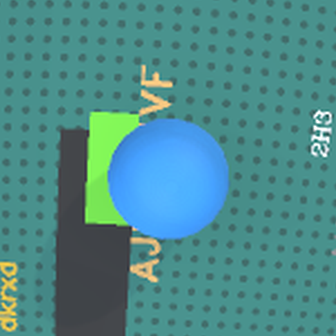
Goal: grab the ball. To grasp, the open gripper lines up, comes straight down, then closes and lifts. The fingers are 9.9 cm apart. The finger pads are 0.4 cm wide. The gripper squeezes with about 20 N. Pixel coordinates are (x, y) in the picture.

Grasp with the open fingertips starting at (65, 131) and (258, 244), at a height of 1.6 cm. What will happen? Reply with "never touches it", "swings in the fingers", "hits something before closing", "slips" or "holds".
holds
